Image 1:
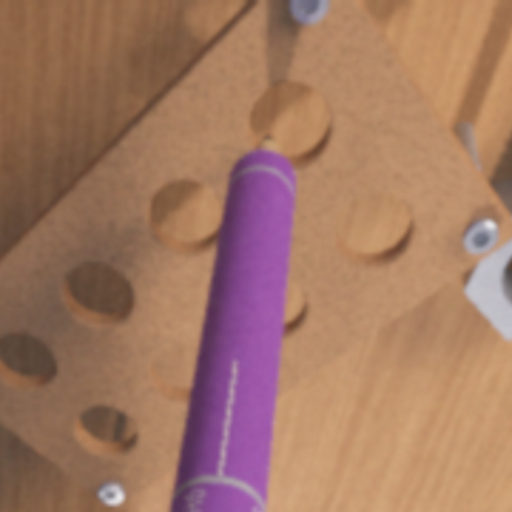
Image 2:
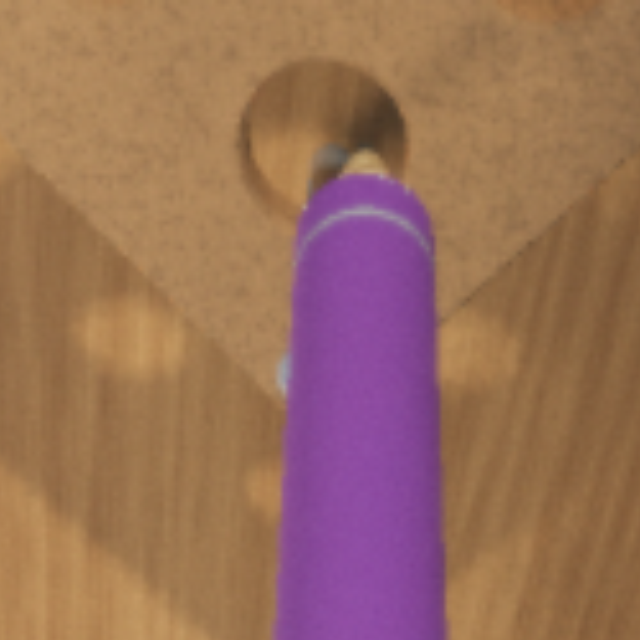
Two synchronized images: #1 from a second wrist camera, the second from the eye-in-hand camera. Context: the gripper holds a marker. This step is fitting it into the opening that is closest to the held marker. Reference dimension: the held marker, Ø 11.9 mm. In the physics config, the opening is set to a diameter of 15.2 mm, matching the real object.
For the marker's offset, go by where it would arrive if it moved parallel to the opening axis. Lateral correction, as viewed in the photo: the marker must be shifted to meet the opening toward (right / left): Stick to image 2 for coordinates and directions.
Left
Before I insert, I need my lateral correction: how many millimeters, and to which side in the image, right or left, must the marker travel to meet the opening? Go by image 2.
4 mm, left
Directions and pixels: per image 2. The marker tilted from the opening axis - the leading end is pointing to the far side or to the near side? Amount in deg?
0 degrees
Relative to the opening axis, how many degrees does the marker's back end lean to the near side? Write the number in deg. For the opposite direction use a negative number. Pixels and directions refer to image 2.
0
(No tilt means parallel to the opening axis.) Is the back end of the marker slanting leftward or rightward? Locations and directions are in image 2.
It slants rightward.
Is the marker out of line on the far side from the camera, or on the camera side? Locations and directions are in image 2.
On the camera side, 2 mm.
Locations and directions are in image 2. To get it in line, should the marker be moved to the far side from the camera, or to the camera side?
To the far side from the camera, 2 mm.
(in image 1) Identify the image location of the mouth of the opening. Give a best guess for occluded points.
[289, 127]
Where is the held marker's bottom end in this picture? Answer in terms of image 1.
[268, 138]
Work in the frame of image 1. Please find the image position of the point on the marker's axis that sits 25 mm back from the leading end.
[259, 206]
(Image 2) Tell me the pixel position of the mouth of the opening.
[326, 153]
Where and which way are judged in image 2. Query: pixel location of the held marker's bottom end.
[365, 149]
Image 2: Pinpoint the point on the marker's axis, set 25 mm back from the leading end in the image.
[364, 290]
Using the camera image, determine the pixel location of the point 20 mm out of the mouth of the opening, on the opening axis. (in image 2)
[315, 262]
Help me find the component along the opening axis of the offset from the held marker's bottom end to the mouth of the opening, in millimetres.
2 mm
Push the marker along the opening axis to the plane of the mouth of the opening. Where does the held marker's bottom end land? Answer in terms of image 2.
[366, 139]
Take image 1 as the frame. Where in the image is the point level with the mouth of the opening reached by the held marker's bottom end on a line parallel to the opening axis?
[268, 133]
